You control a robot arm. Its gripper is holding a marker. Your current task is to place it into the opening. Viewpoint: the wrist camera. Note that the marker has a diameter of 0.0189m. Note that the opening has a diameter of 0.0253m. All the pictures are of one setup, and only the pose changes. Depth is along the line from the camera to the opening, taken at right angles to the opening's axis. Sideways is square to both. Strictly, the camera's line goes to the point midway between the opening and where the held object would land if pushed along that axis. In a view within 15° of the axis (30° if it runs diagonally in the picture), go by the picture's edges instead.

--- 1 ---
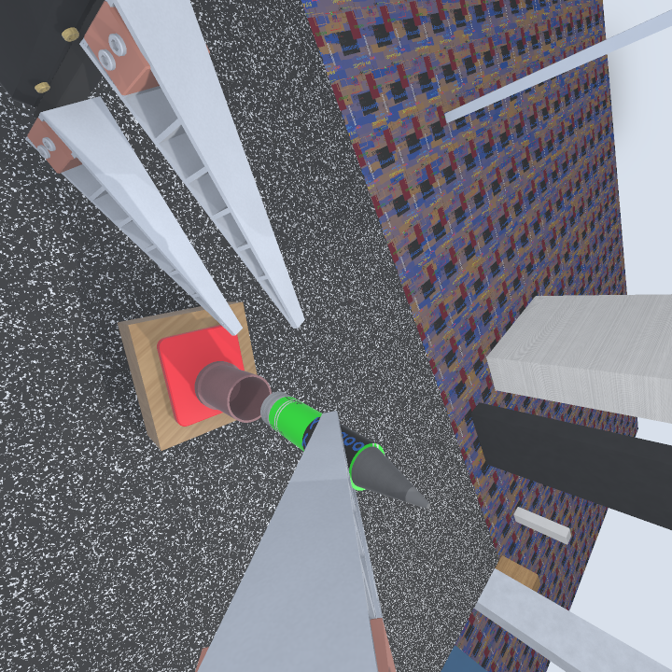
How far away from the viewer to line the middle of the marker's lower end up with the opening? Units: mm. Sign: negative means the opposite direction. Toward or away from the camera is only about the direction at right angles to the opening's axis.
-4.9
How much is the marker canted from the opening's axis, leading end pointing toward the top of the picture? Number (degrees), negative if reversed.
+5

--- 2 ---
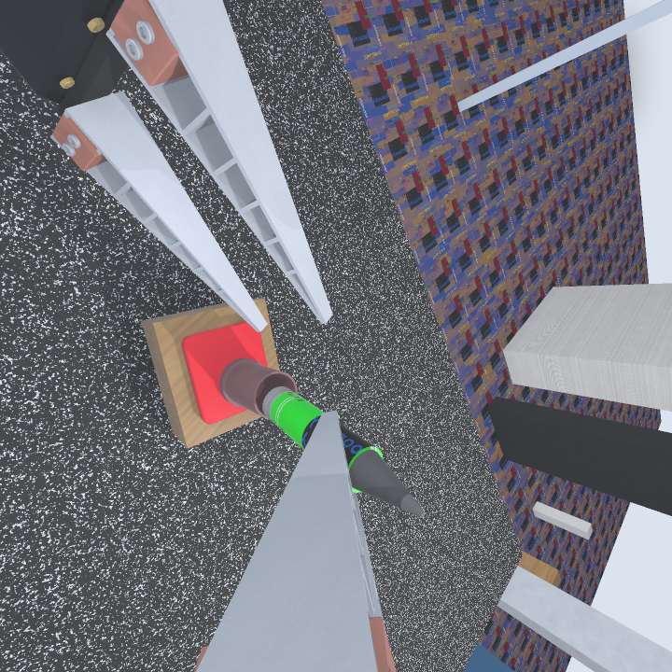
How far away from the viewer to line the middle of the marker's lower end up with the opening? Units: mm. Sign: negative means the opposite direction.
+2.8
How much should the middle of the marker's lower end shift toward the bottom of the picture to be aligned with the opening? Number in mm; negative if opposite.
-3.1
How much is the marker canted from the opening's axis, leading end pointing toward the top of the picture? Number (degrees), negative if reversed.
+8

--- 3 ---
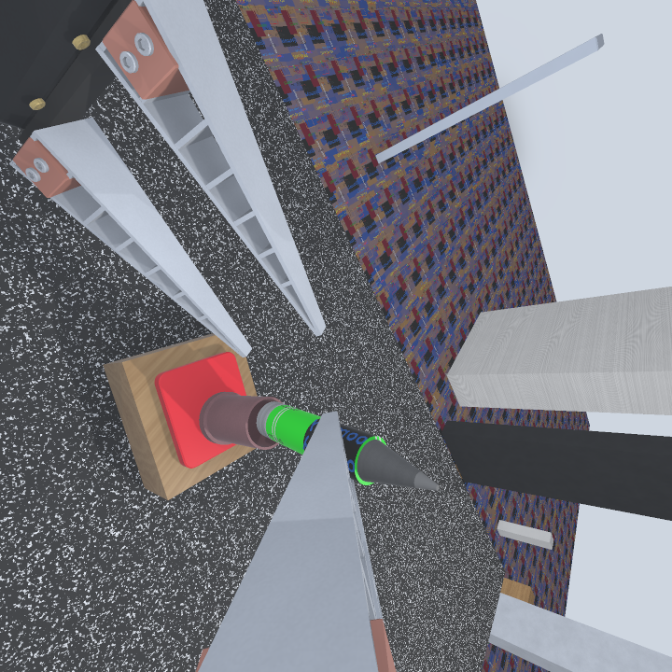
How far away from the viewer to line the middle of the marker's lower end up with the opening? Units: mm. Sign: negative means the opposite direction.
-0.3
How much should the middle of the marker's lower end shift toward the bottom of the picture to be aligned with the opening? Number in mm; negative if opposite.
+2.3
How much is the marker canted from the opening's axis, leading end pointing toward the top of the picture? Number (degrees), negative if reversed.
+9

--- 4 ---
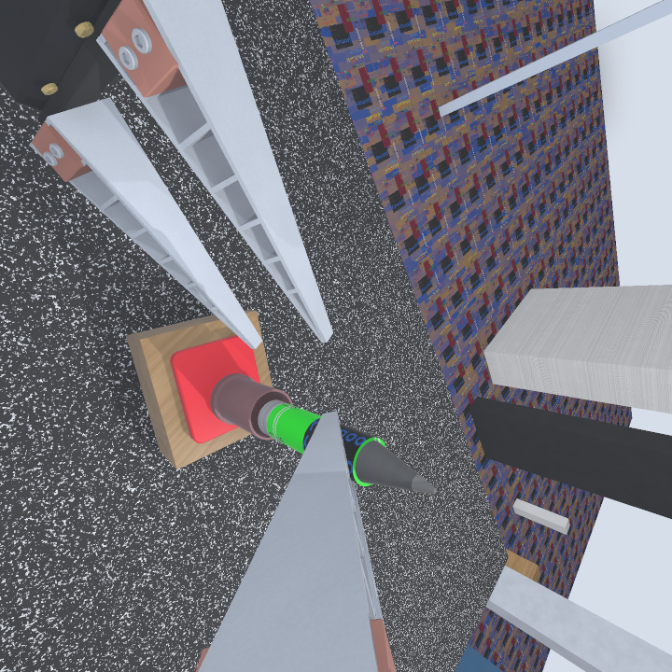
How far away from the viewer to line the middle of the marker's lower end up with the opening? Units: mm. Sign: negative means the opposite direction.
+1.0
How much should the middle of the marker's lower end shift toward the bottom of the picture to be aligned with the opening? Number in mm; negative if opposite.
-1.0
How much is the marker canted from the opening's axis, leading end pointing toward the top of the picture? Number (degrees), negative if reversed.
0

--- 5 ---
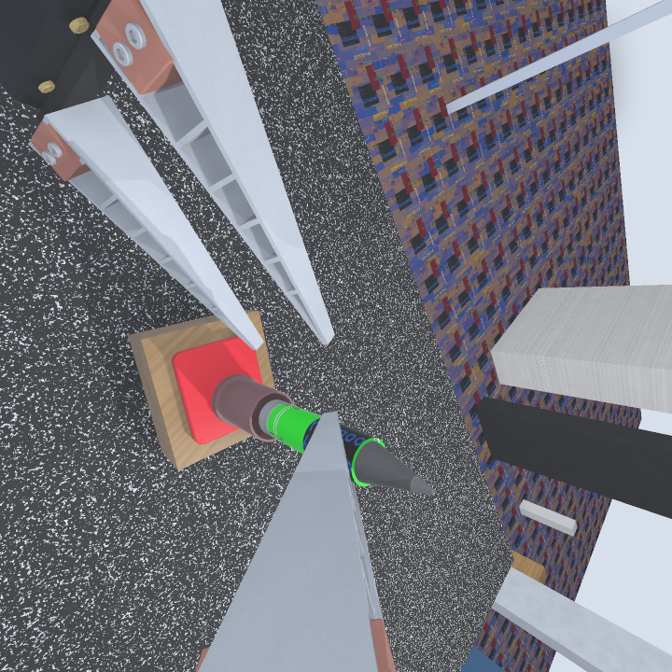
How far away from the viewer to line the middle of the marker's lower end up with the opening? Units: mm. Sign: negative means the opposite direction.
0.0
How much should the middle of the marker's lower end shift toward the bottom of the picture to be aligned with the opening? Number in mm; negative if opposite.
0.0
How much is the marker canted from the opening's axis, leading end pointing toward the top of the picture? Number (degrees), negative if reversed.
0

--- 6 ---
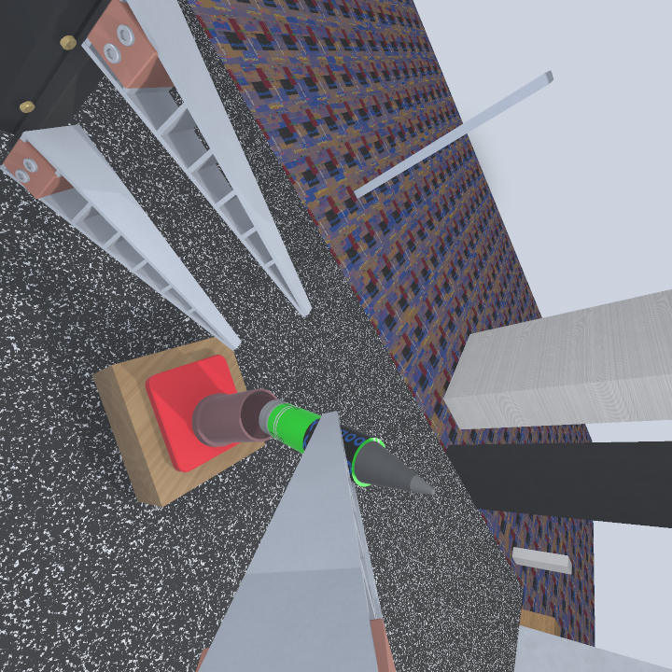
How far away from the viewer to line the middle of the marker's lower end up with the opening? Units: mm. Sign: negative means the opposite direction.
-5.9
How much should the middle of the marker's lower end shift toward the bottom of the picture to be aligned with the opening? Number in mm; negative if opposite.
-1.7
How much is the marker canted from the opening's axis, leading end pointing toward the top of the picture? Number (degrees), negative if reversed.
+17

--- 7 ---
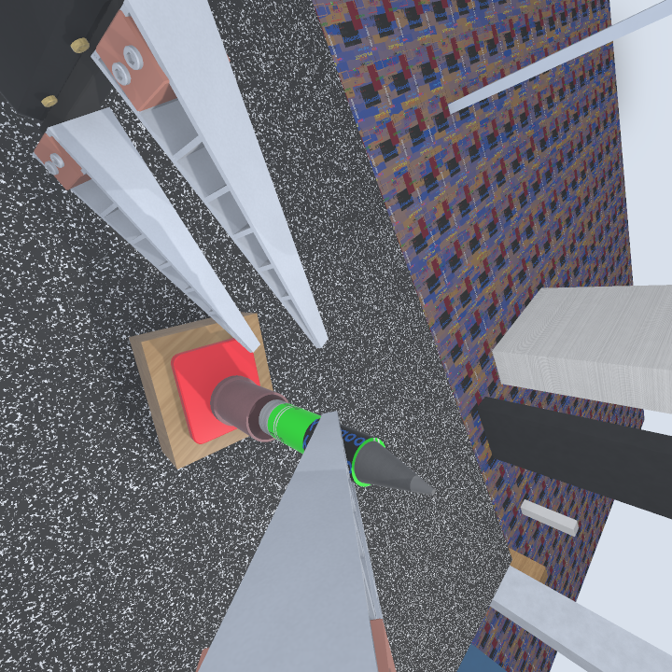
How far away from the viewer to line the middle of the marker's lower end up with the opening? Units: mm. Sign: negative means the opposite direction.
+1.7
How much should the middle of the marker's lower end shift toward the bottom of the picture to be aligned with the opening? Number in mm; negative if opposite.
+1.2
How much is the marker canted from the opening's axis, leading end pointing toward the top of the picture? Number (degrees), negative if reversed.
0

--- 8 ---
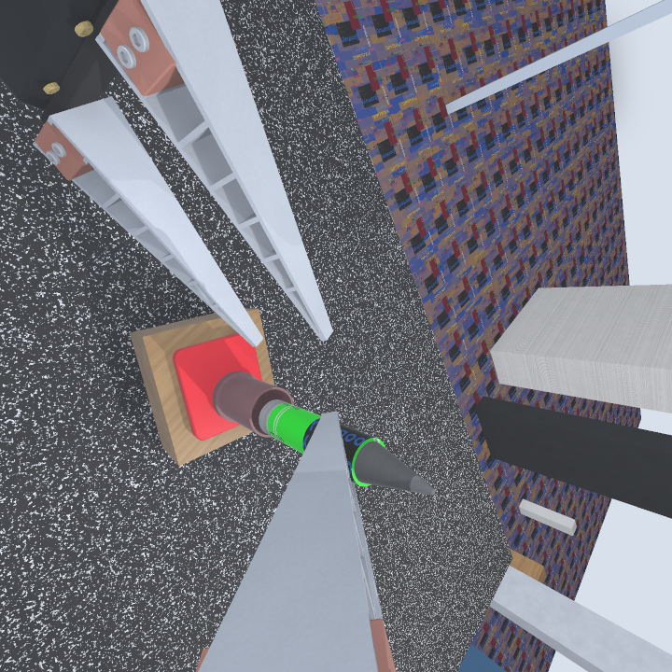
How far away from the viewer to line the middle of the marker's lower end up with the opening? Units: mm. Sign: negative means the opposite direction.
+0.6
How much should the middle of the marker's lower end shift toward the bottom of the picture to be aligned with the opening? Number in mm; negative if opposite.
-1.9
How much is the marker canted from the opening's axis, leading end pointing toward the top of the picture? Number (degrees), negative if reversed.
0
